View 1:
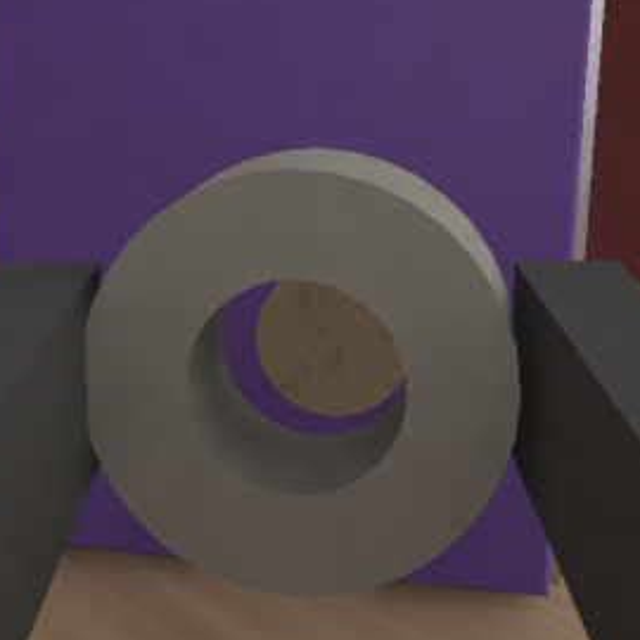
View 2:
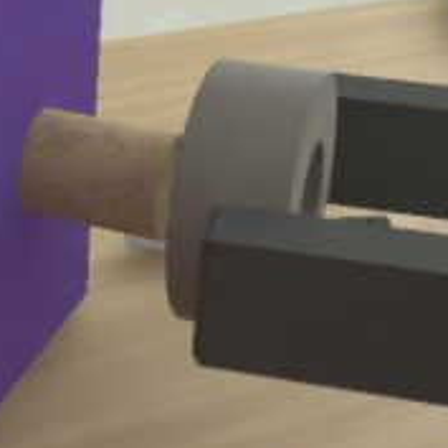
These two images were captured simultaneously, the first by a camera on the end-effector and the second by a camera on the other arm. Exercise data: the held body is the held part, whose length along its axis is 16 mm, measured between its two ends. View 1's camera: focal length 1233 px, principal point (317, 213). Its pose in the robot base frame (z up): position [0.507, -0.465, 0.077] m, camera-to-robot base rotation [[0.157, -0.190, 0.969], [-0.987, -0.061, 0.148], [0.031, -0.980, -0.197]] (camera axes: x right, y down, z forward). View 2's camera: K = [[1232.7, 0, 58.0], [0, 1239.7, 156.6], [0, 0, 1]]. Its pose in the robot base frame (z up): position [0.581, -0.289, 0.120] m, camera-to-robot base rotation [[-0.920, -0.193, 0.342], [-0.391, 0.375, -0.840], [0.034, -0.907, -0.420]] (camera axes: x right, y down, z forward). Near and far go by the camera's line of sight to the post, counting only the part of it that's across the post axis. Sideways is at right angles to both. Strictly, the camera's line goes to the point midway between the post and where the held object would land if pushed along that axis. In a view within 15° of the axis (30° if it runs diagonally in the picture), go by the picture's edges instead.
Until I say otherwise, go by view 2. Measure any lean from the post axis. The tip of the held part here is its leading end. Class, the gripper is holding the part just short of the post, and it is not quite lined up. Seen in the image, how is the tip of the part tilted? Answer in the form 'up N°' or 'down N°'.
down 2°
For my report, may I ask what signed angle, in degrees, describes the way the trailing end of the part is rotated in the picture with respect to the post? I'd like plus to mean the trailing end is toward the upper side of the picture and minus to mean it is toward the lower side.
+2°
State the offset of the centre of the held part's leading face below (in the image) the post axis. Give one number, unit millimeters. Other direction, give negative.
-0.9
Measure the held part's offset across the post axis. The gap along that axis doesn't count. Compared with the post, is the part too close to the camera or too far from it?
Too close
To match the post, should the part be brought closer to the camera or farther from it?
Farther
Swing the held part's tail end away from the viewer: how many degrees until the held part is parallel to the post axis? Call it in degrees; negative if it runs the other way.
-1
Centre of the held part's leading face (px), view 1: (318, 341)
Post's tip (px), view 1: (333, 340)
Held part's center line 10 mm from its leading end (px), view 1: (304, 370)
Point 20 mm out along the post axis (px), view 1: (300, 407)
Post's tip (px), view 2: (172, 188)
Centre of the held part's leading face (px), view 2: (202, 188)
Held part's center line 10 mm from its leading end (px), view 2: (270, 200)
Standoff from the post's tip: 4.9 mm
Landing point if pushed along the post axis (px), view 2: (171, 181)
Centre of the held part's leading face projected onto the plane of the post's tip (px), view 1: (325, 327)
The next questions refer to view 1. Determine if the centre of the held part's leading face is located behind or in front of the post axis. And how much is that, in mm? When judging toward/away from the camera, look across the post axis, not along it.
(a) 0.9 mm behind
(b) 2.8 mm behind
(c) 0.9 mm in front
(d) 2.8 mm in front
c
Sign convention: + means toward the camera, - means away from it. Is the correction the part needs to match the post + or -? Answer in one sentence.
The correction is -.
